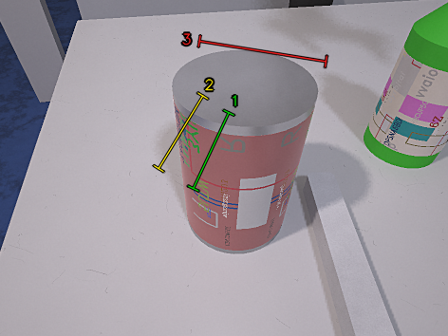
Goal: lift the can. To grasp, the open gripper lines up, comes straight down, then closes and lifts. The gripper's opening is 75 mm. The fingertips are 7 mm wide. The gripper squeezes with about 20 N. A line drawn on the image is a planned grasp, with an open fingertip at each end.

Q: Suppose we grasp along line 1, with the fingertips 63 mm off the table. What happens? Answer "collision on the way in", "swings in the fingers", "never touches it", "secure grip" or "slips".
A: secure grip
